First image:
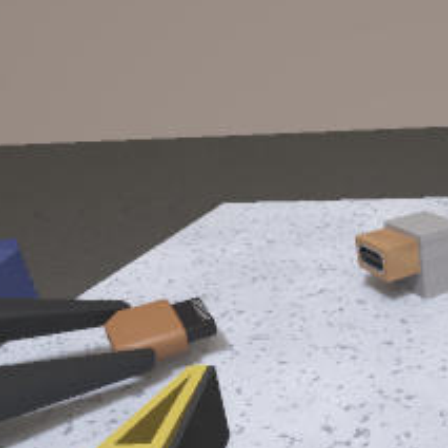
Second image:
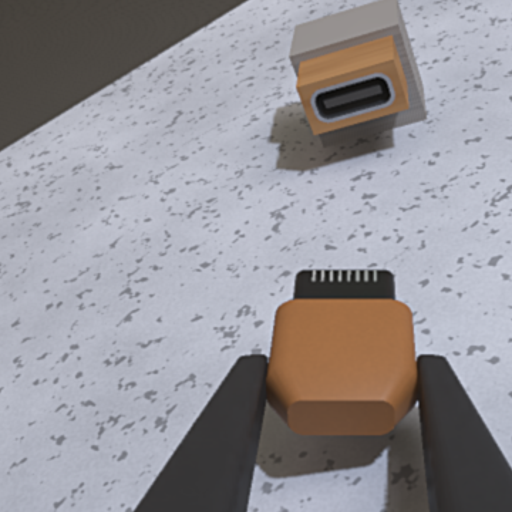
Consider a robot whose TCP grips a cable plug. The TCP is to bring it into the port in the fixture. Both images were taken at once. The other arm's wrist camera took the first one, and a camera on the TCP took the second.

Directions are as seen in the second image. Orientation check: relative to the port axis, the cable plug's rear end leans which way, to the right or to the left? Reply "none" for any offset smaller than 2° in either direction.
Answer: none

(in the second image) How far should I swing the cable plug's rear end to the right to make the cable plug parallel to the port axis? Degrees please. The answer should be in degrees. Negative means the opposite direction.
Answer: -1

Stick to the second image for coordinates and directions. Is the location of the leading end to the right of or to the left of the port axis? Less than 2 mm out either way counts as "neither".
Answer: neither

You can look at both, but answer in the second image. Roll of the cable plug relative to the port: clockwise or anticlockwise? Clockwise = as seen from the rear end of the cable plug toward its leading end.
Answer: clockwise

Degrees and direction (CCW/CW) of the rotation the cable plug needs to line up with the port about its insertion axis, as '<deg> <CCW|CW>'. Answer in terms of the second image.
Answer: 18 CCW

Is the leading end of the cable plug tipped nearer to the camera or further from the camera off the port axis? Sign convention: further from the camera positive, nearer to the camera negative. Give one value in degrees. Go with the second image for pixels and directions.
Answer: 1

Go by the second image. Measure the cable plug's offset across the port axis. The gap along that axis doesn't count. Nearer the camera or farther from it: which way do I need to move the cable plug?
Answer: Nearer the camera.

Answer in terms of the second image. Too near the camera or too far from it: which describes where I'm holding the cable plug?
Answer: Too far from it.

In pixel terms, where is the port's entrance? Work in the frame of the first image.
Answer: (371, 258)

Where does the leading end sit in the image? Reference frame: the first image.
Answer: (207, 315)

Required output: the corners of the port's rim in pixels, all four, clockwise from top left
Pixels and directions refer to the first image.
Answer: (359, 244), (381, 255), (383, 272), (361, 261)

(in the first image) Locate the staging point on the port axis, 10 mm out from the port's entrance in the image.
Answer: (351, 264)

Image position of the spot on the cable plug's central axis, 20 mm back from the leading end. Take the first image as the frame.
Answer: (155, 330)

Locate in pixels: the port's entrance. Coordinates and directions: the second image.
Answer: (352, 98)

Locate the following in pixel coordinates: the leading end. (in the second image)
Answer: (344, 284)

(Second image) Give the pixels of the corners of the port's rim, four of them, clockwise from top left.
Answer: (311, 95), (384, 74), (393, 101), (321, 121)

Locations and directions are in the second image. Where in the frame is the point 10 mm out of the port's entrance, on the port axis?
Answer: (352, 115)

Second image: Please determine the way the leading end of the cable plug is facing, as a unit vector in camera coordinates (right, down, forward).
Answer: [0.00, -0.53, 0.85]

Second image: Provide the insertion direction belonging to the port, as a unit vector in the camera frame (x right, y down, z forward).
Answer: [0.01, -0.54, 0.84]

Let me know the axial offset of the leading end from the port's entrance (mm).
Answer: 74.2 mm

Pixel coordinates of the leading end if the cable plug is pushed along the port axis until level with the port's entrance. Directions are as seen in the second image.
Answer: (351, 114)

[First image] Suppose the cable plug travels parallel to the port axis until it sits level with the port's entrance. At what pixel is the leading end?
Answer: (370, 267)

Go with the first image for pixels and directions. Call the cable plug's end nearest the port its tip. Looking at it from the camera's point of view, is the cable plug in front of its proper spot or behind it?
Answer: behind
